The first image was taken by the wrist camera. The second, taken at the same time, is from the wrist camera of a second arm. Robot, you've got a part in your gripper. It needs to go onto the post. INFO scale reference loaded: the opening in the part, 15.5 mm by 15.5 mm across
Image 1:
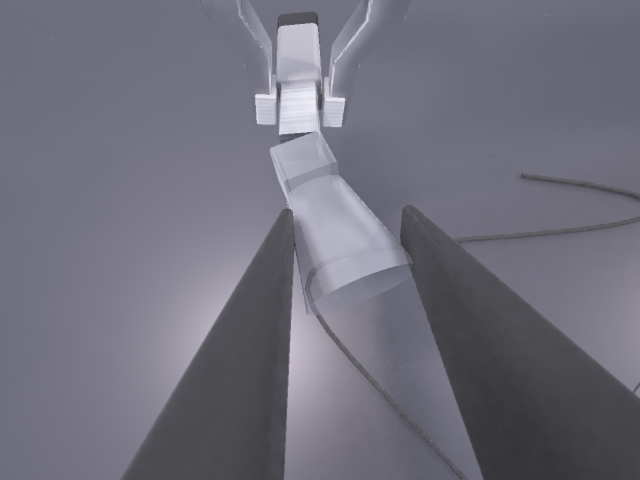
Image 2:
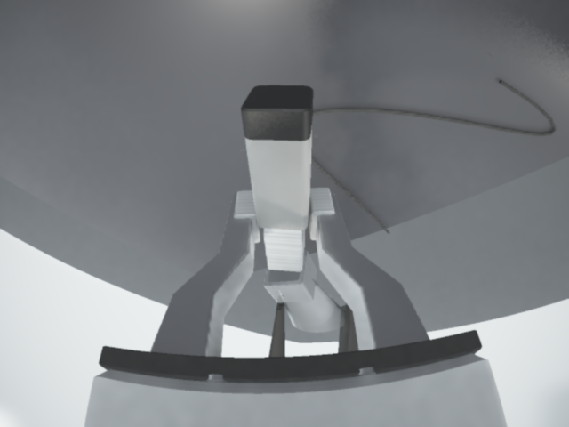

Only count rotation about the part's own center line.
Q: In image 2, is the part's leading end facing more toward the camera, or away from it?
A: toward
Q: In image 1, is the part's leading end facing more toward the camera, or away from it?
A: away
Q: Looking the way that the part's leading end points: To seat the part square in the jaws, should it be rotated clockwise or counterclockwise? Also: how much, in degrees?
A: 6° clockwise
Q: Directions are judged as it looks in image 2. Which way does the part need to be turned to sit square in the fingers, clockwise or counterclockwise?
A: counterclockwise
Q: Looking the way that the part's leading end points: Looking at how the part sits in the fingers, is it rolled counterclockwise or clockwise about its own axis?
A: counterclockwise
